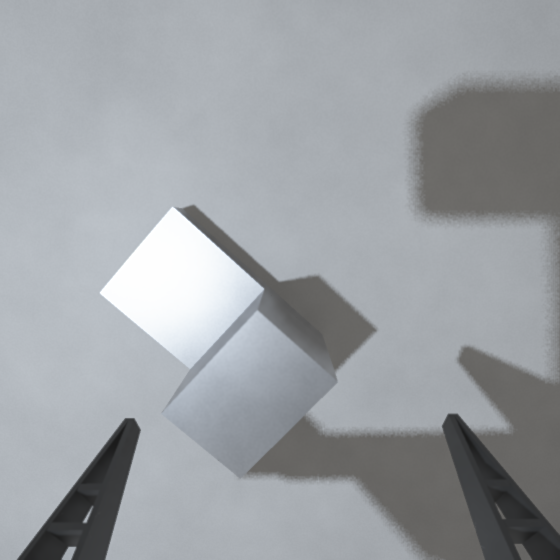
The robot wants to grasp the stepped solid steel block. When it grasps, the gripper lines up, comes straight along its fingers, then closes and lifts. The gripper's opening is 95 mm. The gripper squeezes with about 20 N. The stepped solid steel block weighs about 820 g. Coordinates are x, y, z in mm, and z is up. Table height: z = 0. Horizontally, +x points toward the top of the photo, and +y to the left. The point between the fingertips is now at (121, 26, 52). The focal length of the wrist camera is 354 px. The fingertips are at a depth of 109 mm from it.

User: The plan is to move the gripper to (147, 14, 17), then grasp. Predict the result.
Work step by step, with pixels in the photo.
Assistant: Open fingertips: (198, 315) and (440, 310)
Their height above the table: 17 mm
Way in: a finger hits the stepped solid steel block at (179, 405).
Answer: A finger hits the stepped solid steel block on the way in.

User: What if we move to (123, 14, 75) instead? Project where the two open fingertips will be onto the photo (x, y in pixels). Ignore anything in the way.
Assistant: (144, 467) and (533, 462)

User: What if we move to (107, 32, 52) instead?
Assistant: (119, 465) and (419, 462)
